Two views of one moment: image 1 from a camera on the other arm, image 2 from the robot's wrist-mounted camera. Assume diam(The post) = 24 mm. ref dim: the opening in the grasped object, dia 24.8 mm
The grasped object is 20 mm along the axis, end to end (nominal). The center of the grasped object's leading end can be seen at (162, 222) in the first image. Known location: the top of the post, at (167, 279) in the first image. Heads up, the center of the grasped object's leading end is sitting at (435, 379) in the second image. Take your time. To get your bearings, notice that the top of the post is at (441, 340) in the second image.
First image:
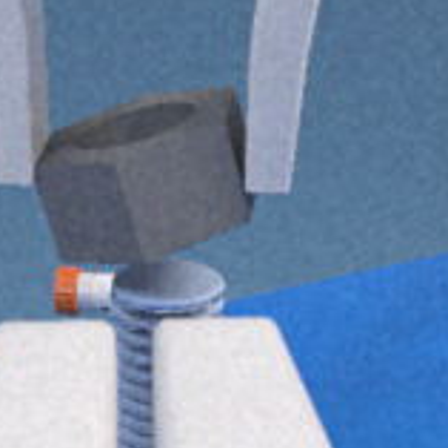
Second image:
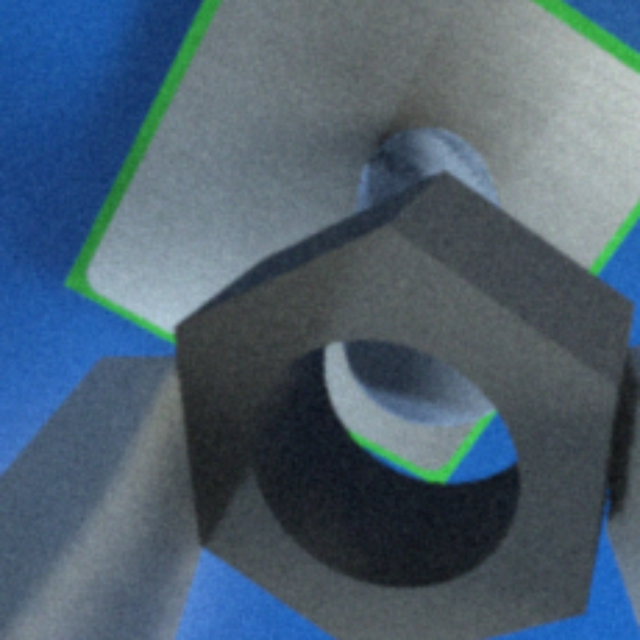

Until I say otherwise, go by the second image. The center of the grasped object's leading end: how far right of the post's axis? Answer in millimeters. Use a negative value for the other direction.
-1

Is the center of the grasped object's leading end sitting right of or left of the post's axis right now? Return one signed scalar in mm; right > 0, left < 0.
-1

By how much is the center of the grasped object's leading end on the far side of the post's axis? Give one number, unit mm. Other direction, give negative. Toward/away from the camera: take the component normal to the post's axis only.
-1

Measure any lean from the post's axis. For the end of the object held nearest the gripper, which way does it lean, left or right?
left

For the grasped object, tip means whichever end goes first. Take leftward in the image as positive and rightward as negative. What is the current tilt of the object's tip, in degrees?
-16°

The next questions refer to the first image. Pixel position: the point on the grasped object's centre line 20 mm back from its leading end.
(134, 127)

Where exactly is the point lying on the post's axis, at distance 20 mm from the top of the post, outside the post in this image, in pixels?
(167, 184)

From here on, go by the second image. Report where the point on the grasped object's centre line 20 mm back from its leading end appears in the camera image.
(382, 468)

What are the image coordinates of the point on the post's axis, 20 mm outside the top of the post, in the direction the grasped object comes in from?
(450, 416)

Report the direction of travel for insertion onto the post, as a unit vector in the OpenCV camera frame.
[0.00, -0.44, 0.90]

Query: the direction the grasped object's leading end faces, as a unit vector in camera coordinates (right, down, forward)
[0.28, -0.43, 0.86]

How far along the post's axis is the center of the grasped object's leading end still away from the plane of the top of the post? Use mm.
12 mm

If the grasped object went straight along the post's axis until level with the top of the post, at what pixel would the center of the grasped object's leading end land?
(431, 337)

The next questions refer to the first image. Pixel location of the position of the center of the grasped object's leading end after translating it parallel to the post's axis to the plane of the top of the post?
(161, 278)

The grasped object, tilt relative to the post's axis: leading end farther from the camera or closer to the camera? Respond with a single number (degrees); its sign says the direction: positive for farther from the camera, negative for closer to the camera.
-2

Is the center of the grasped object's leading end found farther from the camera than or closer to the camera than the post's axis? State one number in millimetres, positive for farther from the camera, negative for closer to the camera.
1
